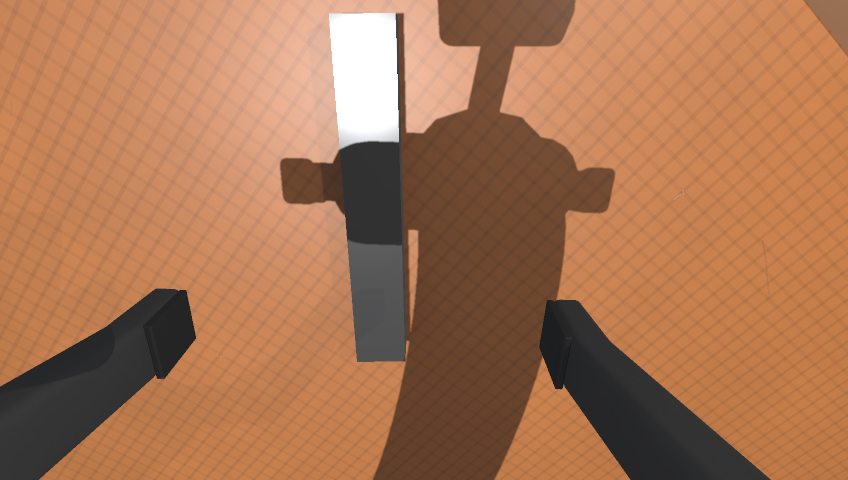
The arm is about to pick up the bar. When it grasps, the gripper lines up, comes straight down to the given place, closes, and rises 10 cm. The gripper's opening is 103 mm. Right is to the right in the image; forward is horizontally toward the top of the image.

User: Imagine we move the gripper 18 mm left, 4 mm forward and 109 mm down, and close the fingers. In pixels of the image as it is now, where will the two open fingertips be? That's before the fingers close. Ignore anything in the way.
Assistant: (257, 191) and (457, 197)

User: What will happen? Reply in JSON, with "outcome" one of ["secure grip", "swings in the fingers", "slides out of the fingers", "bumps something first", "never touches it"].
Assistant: {"outcome": "secure grip"}

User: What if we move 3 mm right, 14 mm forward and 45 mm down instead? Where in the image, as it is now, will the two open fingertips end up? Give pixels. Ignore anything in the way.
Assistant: (249, 214) and (524, 223)

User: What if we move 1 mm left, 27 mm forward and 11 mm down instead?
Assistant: (185, 214) and (538, 224)

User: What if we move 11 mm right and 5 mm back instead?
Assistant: (231, 328) and (576, 337)

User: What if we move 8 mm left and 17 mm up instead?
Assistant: (130, 350) and (528, 360)
